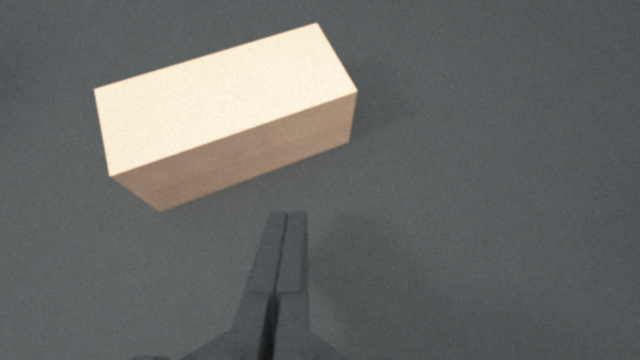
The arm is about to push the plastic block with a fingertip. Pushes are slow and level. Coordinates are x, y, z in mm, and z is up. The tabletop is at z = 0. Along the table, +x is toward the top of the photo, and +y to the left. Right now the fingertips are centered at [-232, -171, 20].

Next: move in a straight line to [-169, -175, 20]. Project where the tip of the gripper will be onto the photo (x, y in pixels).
[305, 99]

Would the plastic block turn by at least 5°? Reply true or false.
true

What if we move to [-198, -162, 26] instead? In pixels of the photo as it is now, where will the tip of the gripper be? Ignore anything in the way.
[268, 150]
